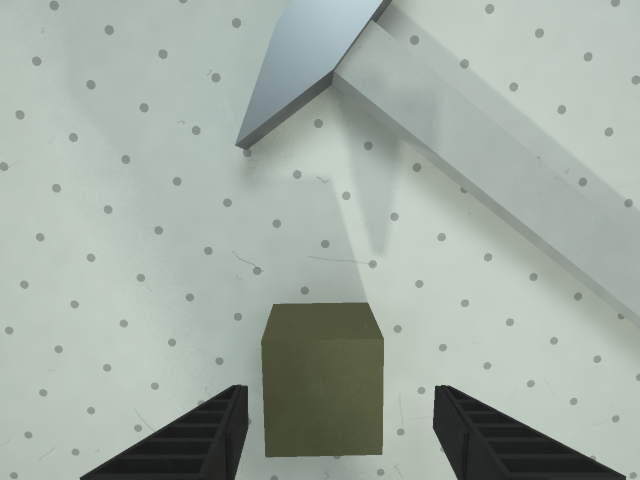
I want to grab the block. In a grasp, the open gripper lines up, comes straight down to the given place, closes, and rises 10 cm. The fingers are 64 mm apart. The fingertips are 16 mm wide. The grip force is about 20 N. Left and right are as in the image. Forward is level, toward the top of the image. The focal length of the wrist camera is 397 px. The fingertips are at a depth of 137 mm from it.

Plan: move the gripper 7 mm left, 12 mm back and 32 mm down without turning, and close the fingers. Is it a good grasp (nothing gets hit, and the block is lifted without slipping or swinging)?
Yes.

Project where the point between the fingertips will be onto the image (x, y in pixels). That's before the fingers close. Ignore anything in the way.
[320, 389]

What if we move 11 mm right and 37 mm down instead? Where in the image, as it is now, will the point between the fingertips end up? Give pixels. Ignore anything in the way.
[360, 358]
